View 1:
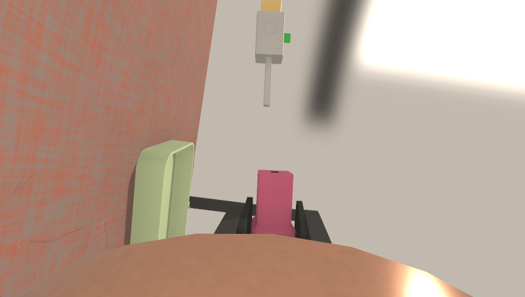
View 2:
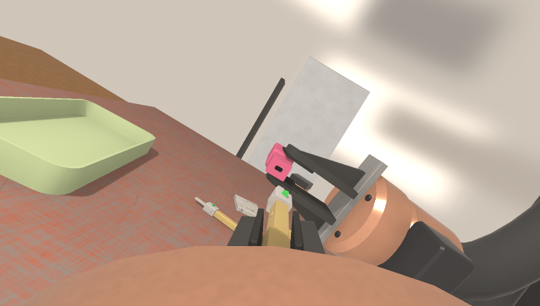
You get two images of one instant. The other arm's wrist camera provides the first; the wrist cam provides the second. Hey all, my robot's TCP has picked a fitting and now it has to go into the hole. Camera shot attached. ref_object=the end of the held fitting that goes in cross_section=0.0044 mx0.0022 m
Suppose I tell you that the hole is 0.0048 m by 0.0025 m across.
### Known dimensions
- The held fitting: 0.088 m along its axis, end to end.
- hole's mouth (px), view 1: [274, 172]
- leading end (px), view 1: [266, 105]
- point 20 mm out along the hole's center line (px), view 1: [277, 114]
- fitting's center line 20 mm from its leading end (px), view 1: [269, 45]
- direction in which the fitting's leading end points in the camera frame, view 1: [-0.05, 1.00, 0.00]
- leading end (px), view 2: [280, 188]
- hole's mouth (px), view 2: [278, 168]
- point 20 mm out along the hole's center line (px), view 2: [277, 177]
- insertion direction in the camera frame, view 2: [0.06, -0.18, 0.98]
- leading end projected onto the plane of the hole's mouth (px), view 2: [281, 177]
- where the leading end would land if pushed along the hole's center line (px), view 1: [263, 172]

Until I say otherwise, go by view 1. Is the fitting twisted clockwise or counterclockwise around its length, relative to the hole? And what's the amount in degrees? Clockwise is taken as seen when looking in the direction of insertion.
Can't tell exactly from this view: somewhere between 13 degrees clockwise and 21 degrees counterclockwise. A closer look or another angle would help.

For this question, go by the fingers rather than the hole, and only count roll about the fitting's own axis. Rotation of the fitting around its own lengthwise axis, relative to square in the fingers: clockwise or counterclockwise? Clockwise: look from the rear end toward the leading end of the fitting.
clockwise

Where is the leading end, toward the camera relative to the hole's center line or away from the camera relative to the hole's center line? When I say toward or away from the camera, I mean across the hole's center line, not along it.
toward

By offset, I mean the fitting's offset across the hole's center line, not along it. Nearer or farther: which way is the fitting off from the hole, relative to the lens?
Nearer

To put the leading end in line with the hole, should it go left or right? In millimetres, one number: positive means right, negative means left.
+3.8

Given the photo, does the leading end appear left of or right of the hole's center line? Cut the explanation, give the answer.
left

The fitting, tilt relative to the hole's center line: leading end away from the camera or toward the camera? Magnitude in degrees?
0 degrees

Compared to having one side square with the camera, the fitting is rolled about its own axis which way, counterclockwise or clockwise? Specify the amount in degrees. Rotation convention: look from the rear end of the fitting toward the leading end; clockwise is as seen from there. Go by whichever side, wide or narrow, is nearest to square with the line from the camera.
Unclear from this view: somewhere between 6 degrees clockwise and 29 degrees counterclockwise. I'd look again from closer, or from another side.
